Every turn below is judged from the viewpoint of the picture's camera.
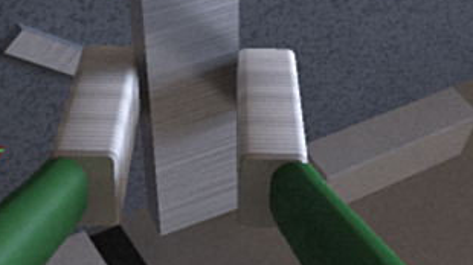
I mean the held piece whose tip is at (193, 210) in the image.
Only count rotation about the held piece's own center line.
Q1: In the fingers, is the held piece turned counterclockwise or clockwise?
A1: Counterclockwise
